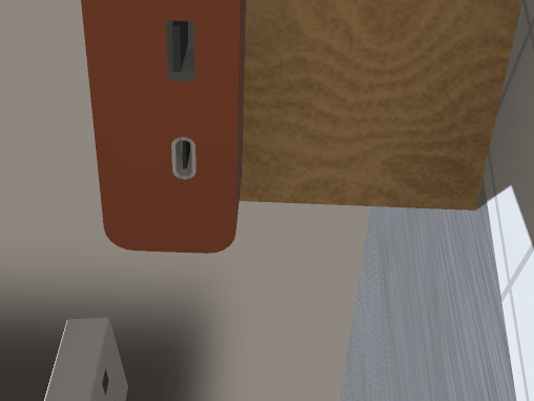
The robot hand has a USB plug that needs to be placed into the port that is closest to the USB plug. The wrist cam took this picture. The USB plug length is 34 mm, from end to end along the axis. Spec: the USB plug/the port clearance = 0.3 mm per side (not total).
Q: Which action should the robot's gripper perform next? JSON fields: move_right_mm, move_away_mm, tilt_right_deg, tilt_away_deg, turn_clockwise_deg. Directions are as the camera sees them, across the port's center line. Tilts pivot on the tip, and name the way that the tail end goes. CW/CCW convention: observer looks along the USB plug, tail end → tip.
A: {"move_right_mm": 0.2, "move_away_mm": -0.1, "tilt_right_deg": -2, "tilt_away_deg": -1, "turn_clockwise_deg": 6}
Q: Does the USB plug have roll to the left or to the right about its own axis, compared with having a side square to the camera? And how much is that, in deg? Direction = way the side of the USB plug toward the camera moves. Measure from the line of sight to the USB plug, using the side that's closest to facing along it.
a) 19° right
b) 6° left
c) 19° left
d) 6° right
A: c
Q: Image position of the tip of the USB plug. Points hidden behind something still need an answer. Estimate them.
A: (99, 353)
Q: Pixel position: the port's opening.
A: (181, 51)
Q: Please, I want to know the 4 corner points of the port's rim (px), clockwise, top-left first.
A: (165, 20), (194, 21), (195, 81), (168, 80)
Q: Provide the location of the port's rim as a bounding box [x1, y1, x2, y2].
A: [165, 20, 195, 81]
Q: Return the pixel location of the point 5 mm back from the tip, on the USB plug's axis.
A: (89, 393)
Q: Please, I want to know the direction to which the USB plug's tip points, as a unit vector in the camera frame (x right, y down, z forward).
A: [-0.05, -0.55, 0.83]
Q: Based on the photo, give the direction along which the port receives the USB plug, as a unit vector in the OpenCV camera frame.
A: [-0.02, -0.53, 0.85]
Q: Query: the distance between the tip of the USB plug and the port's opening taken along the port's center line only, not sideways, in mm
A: 66.8 mm
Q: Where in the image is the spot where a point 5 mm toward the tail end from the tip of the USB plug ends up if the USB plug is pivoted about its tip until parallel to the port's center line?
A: (88, 392)
